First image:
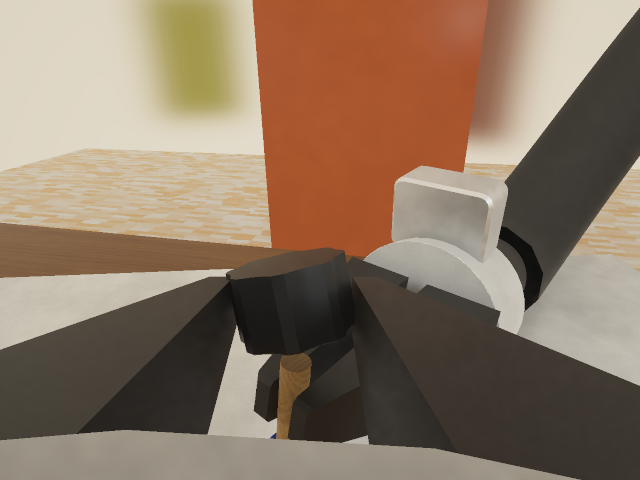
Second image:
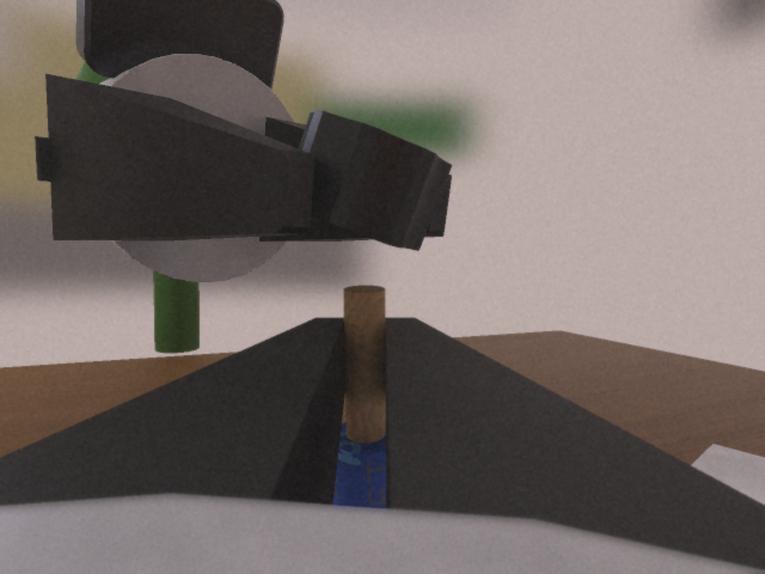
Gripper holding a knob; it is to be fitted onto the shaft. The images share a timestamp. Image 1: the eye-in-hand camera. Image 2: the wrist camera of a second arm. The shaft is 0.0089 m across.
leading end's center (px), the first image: [299, 330]
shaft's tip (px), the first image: [295, 361]
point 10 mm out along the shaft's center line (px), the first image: [298, 331]
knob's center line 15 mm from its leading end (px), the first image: [288, 275]
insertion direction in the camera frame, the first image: [-0.08, 0.93, 0.35]
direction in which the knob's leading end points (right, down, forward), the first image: [0.19, 0.97, 0.13]
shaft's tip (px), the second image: [364, 289]
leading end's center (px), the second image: [351, 225]
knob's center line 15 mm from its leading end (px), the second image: [375, 156]
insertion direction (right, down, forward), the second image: [0.00, 0.98, 0.19]
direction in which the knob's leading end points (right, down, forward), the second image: [-0.35, 0.92, 0.19]
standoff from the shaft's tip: 13.3 mm
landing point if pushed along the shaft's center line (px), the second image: [352, 286]
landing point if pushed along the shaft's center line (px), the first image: [296, 371]
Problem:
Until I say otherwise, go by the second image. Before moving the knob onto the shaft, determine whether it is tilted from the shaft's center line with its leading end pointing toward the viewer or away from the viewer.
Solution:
away
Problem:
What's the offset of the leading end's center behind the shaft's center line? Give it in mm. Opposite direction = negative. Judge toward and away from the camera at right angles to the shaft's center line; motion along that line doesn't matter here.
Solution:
3.0
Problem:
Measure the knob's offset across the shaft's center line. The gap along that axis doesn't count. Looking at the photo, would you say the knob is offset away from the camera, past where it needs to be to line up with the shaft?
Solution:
Yes
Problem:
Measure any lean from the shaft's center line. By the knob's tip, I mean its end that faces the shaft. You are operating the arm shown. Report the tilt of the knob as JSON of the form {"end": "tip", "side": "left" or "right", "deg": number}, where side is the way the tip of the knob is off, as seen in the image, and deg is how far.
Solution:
{"end": "tip", "side": "left", "deg": 20}
